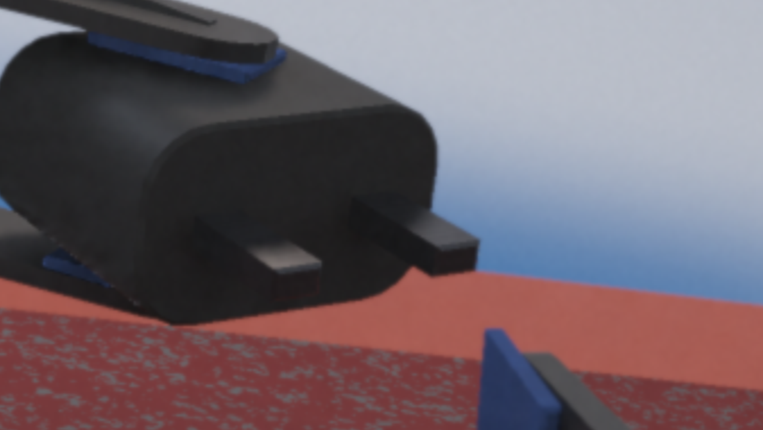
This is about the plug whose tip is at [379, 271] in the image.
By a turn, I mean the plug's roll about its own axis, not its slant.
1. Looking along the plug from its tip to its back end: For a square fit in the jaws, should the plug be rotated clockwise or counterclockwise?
clockwise
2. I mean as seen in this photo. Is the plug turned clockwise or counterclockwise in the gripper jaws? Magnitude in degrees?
7.8 degrees counterclockwise
